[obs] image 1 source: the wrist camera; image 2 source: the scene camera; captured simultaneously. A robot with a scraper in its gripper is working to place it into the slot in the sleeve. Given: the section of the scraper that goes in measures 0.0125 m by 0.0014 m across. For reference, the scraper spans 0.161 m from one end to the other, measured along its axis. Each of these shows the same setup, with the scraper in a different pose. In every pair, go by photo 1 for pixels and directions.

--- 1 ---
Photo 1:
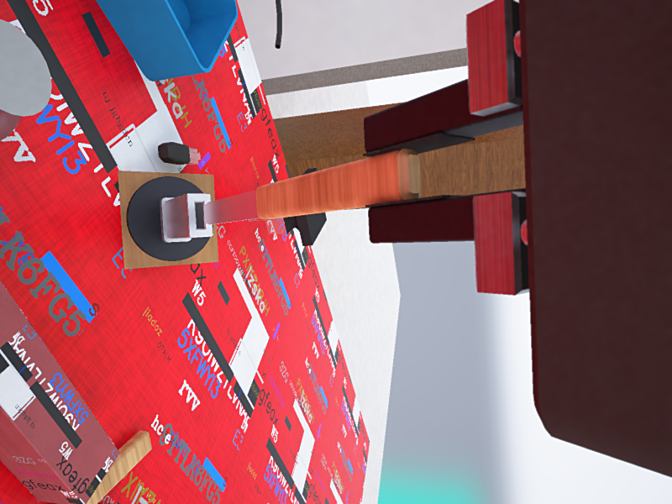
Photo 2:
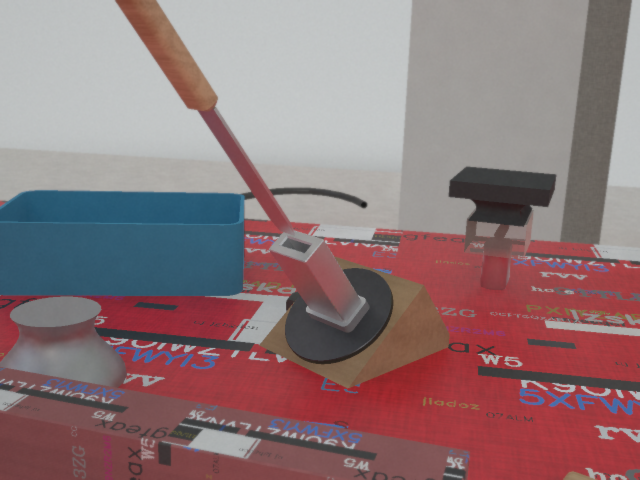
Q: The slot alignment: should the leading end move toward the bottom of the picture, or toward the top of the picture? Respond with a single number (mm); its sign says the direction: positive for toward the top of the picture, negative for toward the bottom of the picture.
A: 0.0

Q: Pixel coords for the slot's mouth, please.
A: (200, 215)

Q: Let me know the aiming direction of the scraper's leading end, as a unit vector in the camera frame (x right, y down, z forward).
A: [-0.60, 0.00, 0.80]

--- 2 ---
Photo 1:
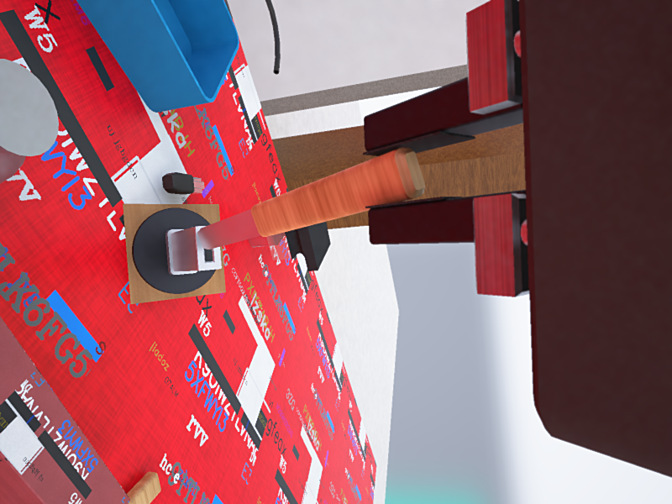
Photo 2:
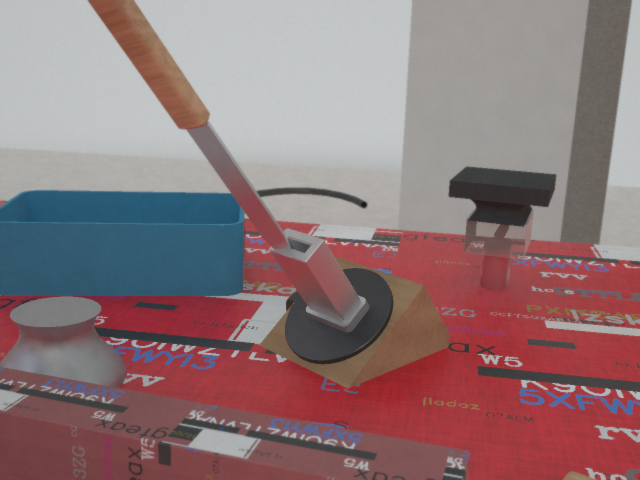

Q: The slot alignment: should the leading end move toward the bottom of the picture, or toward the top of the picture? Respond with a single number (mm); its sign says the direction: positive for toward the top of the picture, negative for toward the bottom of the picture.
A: -4.9

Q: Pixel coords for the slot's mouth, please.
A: (208, 247)

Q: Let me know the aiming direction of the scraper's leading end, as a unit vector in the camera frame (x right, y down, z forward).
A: [-0.61, 0.10, 0.79]

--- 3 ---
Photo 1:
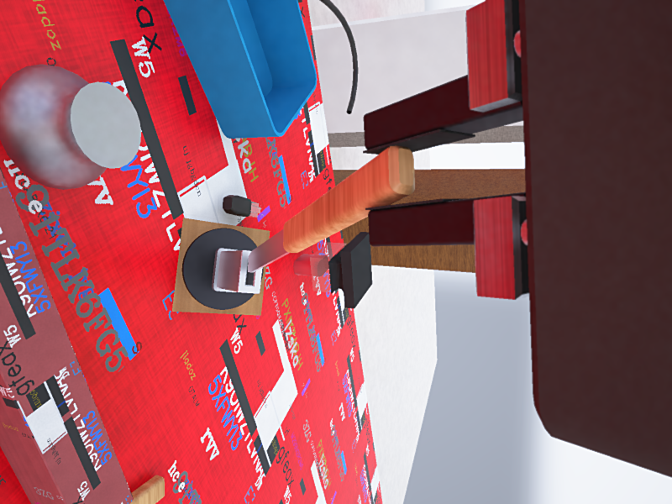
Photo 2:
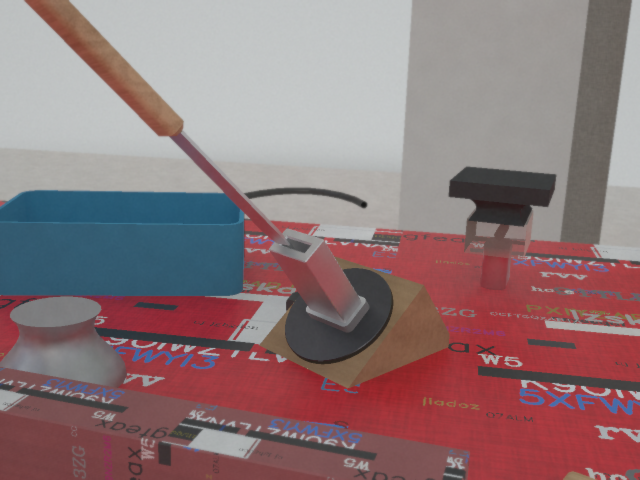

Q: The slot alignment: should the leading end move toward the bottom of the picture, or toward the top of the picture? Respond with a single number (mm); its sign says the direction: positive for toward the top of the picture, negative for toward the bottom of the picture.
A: -4.7

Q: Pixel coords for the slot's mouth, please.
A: (251, 272)

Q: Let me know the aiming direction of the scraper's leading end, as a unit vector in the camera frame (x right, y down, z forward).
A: [-0.44, 0.19, 0.88]
